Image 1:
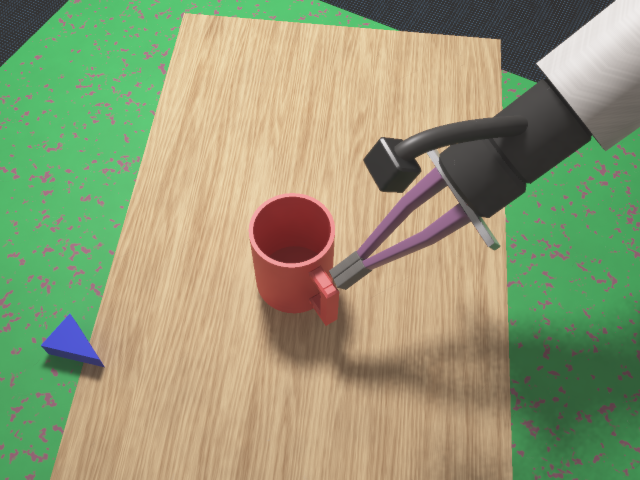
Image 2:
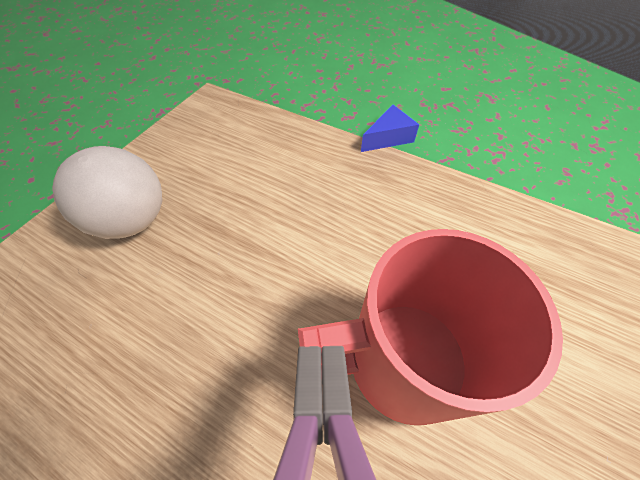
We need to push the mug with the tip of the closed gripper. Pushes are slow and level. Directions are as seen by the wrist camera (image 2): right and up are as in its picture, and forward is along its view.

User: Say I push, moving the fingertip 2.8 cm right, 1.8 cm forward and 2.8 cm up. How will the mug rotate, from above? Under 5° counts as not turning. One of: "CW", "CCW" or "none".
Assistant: CW
